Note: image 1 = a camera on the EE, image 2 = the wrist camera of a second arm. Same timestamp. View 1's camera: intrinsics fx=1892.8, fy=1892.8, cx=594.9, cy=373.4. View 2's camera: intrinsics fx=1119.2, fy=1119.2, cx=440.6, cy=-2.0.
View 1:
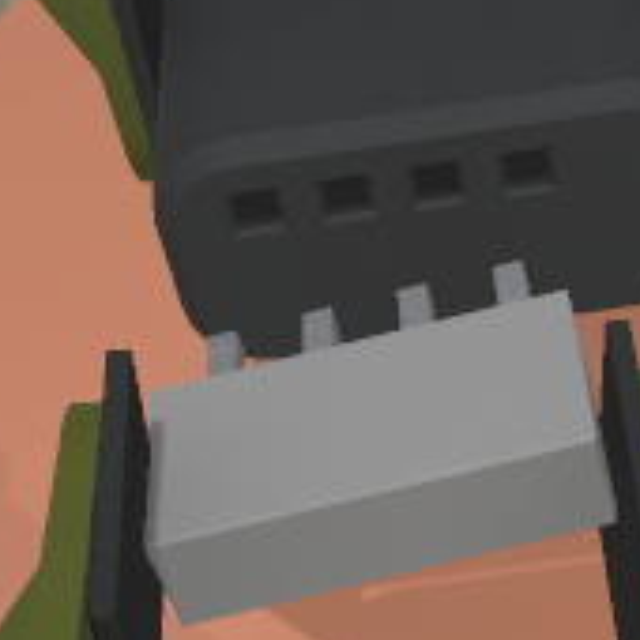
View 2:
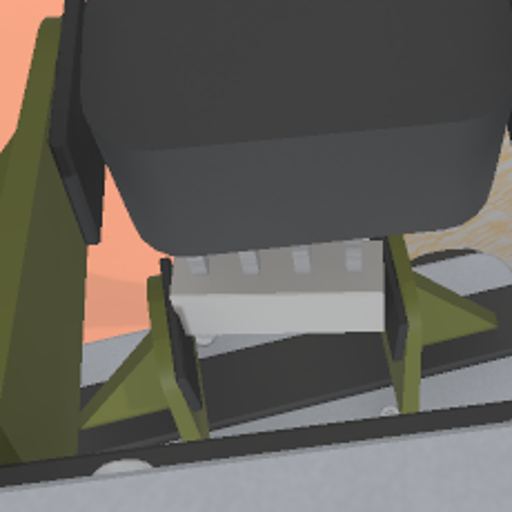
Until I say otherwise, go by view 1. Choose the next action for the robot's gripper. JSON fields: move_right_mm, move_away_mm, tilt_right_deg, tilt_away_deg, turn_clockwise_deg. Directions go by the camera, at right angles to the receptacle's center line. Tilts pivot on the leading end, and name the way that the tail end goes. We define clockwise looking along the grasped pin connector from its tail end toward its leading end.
{"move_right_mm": 2.7, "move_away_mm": -0.3, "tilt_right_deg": 0, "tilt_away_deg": 3, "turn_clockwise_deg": 6}
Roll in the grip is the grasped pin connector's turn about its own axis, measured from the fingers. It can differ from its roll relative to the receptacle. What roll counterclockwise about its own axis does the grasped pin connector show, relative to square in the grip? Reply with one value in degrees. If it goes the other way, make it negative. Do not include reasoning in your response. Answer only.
13
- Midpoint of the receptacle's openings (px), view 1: x=392, y=192
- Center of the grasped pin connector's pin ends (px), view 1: x=368, y=309
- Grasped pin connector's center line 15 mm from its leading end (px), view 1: x=377, y=432
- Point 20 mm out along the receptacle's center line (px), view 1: x=405, y=347
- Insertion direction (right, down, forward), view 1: [-0.13, -0.69, 0.71]
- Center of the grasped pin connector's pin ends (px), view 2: x=273, y=243
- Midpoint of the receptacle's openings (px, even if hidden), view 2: x=287, y=203
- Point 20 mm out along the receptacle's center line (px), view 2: x=293, y=254
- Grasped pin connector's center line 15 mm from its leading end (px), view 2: x=281, y=282
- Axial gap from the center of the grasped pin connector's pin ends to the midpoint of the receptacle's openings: 14.8 mm
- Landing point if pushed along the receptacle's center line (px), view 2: x=267, y=205
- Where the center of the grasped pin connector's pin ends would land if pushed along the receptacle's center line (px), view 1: x=360, y=197
